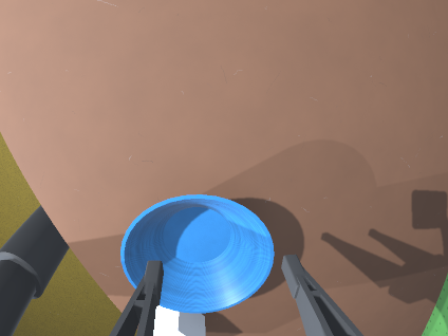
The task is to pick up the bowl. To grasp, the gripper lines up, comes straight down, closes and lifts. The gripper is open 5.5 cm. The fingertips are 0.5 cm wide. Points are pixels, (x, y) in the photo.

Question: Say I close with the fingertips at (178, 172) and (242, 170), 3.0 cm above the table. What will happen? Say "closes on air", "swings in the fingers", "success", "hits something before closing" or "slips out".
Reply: closes on air
